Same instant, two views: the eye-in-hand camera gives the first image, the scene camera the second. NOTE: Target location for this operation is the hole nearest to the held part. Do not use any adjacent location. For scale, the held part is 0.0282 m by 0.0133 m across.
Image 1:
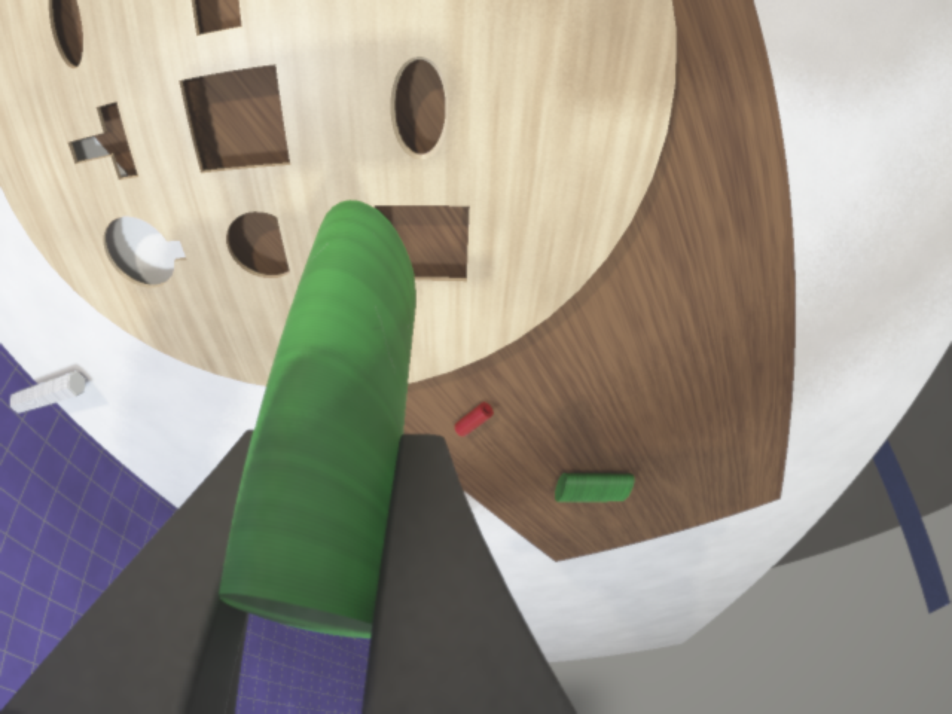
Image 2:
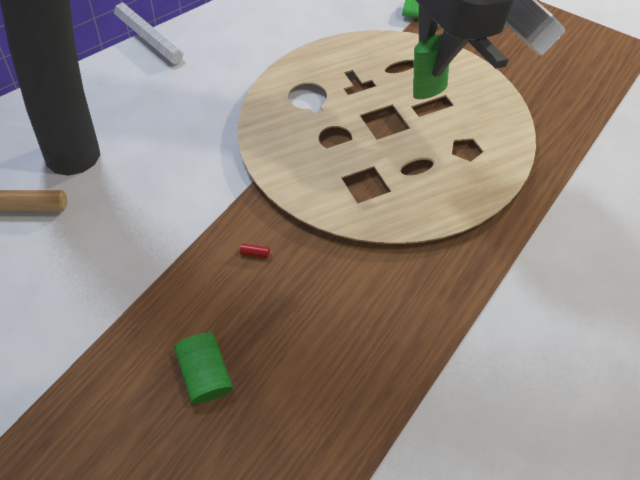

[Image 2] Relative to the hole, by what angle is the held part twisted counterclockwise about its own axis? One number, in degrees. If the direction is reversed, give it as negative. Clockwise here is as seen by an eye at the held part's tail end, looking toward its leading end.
2
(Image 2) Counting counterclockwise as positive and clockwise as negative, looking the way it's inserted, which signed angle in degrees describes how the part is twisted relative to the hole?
2°
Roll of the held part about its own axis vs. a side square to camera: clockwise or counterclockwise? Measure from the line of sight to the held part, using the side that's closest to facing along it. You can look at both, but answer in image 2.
counterclockwise
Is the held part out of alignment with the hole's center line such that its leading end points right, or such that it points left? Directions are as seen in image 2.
right
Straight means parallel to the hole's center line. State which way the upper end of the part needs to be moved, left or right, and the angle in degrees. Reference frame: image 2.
Right, 4 degrees
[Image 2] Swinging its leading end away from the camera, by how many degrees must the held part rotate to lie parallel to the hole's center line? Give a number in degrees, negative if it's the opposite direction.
-3
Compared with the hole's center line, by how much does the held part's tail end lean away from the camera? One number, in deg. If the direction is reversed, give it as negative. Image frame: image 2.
-3
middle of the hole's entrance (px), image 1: [419, 109]
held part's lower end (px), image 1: [367, 285]
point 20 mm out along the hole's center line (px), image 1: [411, 134]
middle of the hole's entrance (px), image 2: [417, 166]
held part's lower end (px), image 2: [430, 90]
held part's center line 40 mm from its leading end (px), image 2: [432, 47]
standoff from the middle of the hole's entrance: 80.2 mm
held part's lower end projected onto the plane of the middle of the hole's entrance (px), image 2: [418, 166]
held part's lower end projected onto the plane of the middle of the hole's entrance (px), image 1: [420, 106]
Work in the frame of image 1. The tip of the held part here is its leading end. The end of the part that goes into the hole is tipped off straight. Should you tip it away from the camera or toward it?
away
